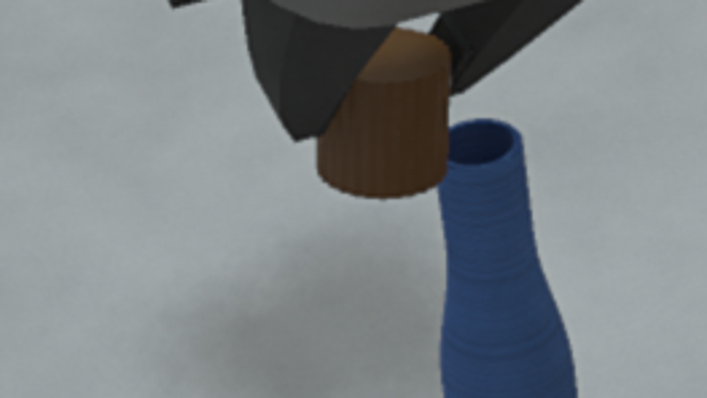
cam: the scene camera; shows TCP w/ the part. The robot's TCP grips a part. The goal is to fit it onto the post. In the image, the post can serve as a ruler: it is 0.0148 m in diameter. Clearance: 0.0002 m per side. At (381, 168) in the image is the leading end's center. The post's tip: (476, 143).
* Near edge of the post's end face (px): (481, 169)
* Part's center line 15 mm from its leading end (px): (383, 81)
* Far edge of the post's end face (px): (472, 118)
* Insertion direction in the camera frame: [0.13, 0.87, 0.47]
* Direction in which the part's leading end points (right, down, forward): [-0.01, 0.93, 0.36]
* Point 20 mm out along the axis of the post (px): (462, 37)
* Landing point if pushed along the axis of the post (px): (385, 192)
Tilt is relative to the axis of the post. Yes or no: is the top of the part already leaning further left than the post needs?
no
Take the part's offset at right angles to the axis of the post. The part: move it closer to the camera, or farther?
Farther
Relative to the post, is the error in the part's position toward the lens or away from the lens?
Toward the lens
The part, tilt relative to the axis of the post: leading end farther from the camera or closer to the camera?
Closer
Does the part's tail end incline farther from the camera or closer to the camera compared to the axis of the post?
Farther
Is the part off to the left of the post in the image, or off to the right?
It's off to the left.
